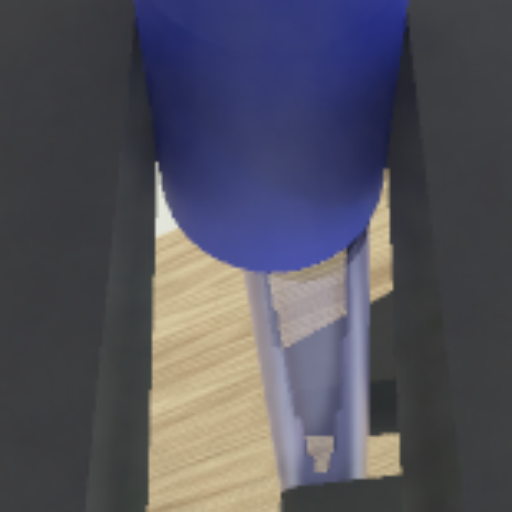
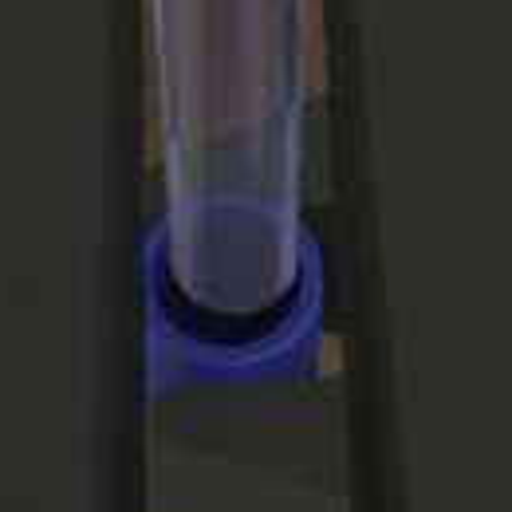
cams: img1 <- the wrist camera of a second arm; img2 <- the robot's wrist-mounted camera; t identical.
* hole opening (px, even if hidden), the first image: [272, 169]
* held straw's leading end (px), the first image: [302, 218]
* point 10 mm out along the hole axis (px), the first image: [272, 226]
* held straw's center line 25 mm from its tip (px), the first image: [311, 333]
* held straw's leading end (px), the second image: [234, 254]
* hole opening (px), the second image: [227, 274]
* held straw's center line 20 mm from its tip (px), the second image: [231, 126]
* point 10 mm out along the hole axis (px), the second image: [224, 212]
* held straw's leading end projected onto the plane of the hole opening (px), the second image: [235, 298]
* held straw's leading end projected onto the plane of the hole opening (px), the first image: [303, 176]

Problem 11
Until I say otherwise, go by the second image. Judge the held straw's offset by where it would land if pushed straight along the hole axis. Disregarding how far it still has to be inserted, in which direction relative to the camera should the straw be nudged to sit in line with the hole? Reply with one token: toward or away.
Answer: away

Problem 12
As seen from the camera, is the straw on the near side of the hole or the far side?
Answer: near

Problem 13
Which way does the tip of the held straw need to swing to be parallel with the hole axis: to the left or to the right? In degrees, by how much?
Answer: 0 deg

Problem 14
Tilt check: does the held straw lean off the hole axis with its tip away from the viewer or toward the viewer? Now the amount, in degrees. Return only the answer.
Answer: away, 2 deg

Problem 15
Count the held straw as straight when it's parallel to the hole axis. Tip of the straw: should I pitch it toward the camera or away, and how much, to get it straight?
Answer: Toward, 2°
